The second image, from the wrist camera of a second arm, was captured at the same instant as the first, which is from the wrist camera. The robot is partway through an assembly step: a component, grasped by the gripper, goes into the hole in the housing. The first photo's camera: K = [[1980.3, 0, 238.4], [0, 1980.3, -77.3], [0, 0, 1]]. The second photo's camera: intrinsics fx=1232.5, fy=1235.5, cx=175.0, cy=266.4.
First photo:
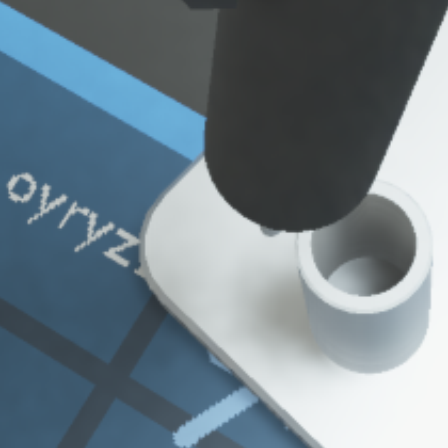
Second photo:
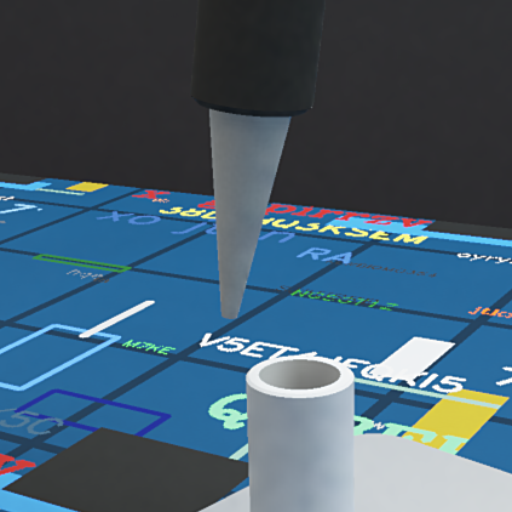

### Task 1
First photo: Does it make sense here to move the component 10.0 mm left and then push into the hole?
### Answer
Not yet. That move goes the wrong way. Tilt the component's upper end 7 degrees left, pivoting on its bottom. Shift the component 10.0 mm right. Then slide it straight in.
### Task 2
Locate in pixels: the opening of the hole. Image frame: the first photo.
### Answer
(363, 243)
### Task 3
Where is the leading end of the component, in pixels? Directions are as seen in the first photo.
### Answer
(270, 226)
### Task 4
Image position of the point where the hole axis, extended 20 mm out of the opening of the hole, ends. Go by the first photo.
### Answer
(359, 195)
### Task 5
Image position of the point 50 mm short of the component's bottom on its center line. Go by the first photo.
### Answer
(308, 84)
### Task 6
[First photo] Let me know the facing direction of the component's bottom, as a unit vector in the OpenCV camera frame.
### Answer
[-0.05, 0.39, 0.92]
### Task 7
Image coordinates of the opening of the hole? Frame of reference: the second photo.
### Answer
(299, 374)
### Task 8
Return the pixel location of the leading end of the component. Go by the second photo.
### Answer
(229, 316)
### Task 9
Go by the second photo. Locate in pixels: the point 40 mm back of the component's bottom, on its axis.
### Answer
(257, 36)
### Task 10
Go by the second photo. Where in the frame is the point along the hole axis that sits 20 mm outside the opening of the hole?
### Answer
(297, 242)
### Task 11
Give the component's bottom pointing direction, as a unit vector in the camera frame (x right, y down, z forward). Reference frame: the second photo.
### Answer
[-0.08, 0.95, 0.30]
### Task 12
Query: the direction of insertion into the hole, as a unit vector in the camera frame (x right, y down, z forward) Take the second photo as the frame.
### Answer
[0.04, 0.96, 0.29]
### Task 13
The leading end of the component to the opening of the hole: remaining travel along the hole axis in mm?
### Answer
9.4 mm
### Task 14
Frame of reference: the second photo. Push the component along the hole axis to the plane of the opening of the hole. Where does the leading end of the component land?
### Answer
(231, 376)
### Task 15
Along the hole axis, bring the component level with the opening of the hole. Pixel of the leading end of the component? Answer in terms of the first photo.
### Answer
(275, 247)
